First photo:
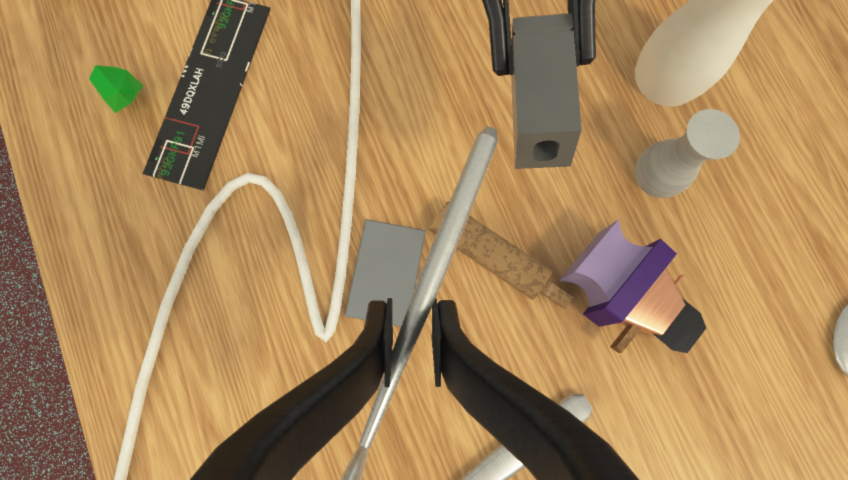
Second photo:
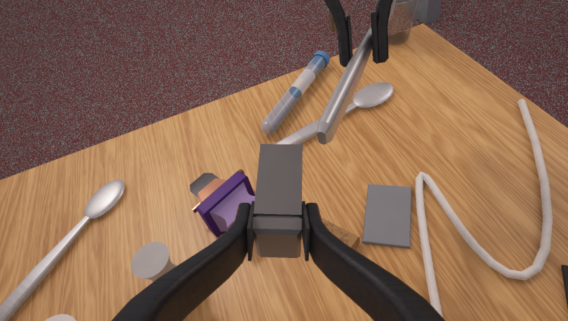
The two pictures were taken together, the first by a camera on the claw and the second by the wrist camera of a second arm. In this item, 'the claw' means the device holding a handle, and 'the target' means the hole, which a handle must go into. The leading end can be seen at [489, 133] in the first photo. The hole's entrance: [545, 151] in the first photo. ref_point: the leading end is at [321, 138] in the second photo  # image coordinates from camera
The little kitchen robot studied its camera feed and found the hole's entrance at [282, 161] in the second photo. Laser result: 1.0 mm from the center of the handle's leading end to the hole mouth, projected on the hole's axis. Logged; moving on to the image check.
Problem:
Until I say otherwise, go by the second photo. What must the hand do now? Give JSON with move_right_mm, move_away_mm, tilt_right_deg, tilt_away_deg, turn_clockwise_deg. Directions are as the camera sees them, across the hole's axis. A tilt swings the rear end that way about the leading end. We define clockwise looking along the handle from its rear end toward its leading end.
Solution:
{"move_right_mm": -18.2, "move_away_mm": 16.4, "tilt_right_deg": -21, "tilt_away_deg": 0, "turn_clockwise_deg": -8}
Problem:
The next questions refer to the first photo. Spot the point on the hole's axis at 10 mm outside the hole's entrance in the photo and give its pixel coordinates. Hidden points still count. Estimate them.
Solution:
[547, 179]
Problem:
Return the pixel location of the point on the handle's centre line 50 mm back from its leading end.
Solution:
[429, 282]
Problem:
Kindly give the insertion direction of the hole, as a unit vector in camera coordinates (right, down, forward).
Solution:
[0.01, -0.96, 0.28]
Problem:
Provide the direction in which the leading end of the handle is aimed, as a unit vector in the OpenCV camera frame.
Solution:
[0.37, -0.90, 0.22]
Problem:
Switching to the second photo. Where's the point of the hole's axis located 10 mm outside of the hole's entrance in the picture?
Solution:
[283, 145]
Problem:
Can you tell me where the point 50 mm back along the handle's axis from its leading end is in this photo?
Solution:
[355, 69]
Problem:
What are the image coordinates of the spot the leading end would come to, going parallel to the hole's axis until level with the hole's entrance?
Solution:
[321, 140]
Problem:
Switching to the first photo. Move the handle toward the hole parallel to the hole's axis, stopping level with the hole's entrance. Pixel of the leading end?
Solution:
[489, 130]
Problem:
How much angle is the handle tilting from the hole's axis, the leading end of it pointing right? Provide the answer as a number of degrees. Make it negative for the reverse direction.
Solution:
21
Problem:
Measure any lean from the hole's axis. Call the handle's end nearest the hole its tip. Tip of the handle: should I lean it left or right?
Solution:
Left.
